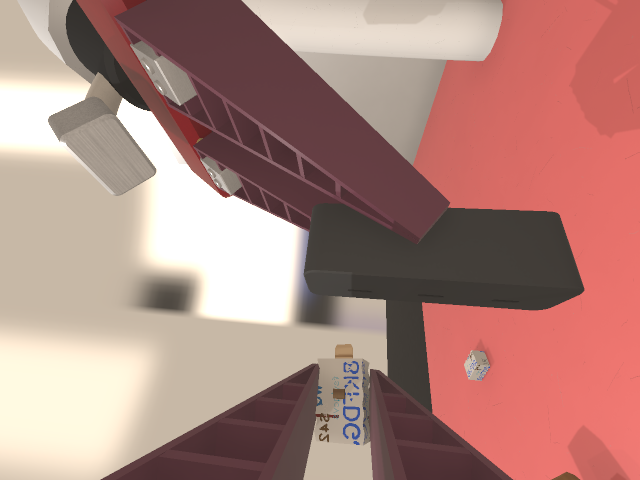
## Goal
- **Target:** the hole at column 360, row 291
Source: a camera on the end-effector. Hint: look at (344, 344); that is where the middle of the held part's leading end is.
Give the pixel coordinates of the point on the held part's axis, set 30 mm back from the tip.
(343, 432)
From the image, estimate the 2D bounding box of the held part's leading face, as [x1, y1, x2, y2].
[336, 344, 351, 344]
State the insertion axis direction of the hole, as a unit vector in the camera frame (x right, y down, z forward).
[0.10, -0.88, 0.47]
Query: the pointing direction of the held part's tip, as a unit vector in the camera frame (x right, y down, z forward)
[0.04, -0.88, 0.48]
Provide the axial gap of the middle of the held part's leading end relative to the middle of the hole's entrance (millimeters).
11.3 mm
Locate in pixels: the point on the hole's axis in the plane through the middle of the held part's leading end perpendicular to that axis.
(358, 327)
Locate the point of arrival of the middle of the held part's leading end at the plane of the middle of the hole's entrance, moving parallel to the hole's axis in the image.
(345, 316)
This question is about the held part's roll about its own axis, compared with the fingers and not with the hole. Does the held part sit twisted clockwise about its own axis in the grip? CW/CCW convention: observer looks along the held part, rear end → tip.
No
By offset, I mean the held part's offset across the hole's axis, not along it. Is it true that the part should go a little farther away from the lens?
No
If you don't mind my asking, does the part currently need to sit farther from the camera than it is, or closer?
closer
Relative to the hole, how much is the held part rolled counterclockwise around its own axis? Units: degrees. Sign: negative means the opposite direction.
+14.5
